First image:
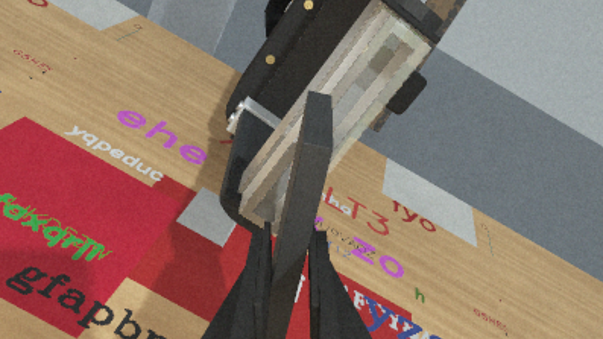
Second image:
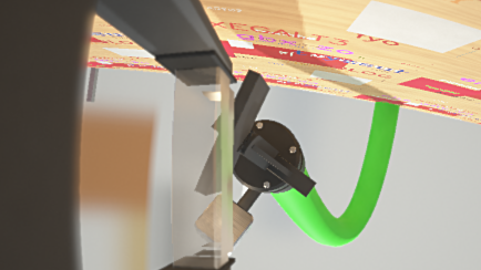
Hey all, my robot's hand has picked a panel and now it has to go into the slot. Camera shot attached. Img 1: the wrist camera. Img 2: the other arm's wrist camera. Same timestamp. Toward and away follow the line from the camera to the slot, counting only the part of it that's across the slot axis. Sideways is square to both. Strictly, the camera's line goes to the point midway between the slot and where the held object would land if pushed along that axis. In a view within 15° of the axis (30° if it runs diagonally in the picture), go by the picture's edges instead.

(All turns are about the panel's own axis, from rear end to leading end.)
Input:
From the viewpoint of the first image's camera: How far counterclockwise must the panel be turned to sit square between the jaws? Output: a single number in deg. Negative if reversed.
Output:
11.7
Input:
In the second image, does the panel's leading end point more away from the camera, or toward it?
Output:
toward
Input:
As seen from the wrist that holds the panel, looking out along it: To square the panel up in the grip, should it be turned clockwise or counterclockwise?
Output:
counterclockwise
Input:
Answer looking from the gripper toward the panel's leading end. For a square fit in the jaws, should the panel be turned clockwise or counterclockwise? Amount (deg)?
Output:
counterclockwise, 11.7 degrees
